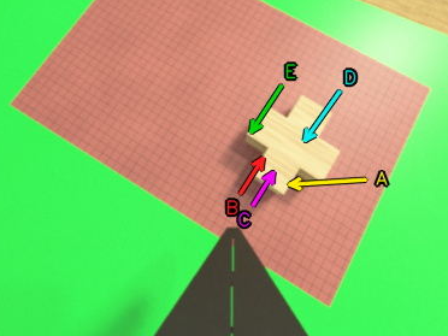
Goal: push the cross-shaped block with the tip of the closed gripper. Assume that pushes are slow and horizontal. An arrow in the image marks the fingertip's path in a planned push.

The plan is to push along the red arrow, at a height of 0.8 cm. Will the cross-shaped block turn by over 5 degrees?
Yes.
